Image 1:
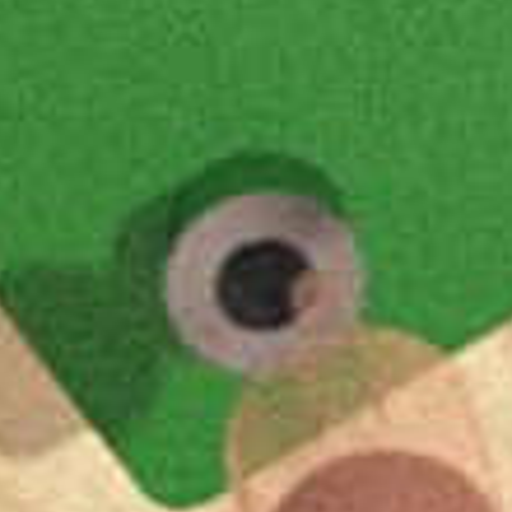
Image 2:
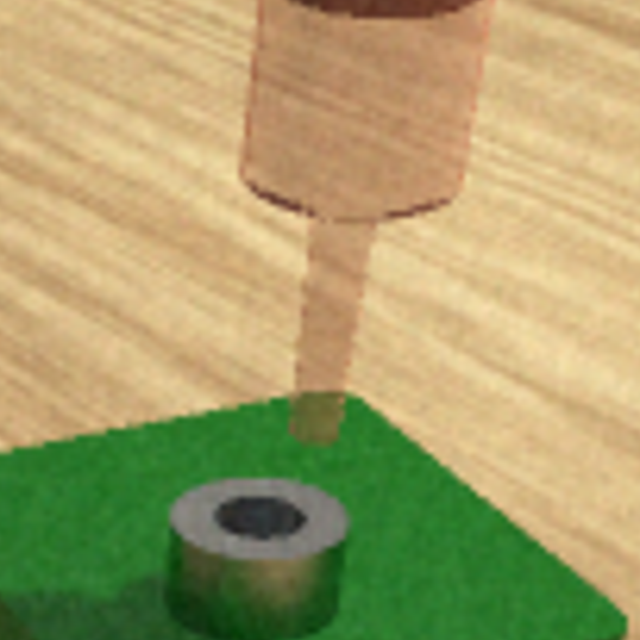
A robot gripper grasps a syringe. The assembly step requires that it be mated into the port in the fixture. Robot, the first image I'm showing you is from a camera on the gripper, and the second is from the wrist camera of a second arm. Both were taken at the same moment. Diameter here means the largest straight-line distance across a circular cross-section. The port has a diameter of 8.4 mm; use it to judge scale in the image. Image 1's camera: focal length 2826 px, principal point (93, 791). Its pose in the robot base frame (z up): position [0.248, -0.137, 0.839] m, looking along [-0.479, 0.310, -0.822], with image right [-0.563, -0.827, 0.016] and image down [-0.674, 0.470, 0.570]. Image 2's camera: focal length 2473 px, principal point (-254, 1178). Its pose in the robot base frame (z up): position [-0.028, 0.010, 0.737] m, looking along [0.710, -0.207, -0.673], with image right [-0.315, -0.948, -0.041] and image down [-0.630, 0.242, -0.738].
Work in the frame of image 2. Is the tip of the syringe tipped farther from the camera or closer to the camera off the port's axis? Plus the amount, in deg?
2° farther
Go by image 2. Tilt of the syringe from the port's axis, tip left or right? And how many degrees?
1° left
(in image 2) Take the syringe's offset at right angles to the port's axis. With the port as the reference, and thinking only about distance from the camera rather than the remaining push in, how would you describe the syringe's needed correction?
Closer to the camera
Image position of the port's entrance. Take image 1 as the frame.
(265, 286)
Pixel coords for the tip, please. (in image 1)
(319, 292)
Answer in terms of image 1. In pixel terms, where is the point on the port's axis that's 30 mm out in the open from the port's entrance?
(292, 460)
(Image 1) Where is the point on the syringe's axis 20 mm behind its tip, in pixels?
(348, 416)
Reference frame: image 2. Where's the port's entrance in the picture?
(259, 517)
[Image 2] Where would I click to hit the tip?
(313, 433)
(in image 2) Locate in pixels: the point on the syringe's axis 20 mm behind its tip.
(344, 217)
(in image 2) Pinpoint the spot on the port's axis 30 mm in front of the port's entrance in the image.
(294, 191)
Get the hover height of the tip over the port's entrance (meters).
0.0073
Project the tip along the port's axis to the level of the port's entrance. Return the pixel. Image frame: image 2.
(304, 507)
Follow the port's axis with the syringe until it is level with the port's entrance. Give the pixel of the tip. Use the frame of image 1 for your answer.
(312, 254)
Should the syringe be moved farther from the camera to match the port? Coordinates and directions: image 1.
Yes
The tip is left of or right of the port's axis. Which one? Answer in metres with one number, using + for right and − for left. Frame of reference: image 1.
+0.0042
